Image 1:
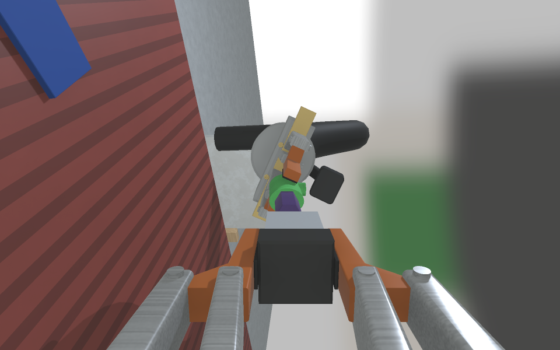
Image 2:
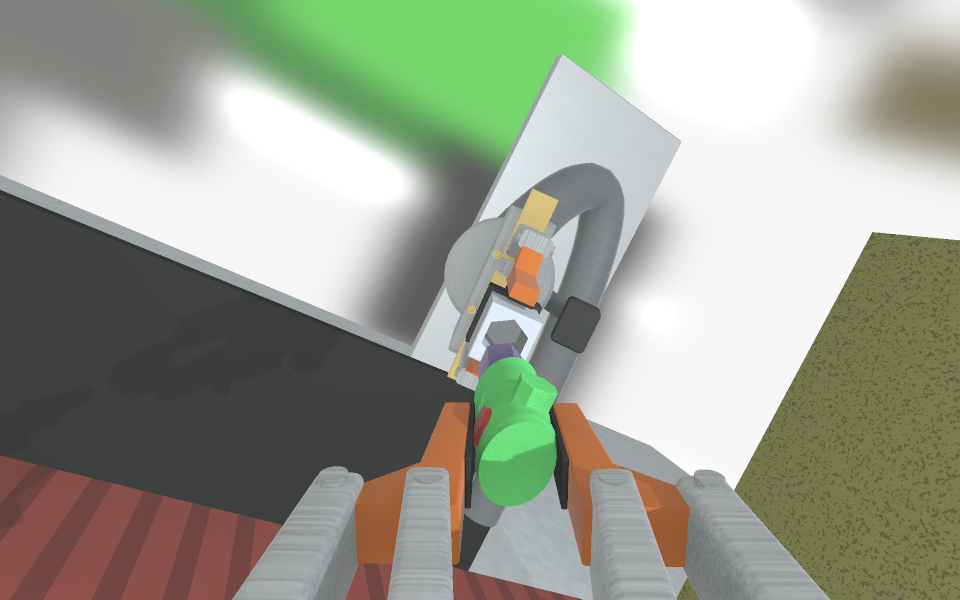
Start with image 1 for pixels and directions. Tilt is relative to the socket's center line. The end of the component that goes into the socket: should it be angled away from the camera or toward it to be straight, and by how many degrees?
Toward the camera, 3.6°

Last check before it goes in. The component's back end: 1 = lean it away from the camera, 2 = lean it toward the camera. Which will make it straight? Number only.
1

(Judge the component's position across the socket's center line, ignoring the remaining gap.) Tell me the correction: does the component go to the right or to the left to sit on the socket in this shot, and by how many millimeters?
To the right, 1 millimeter

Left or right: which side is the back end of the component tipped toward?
Left

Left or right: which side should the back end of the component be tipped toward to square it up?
Right

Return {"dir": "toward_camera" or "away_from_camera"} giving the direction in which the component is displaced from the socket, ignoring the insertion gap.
{"dir": "away_from_camera"}
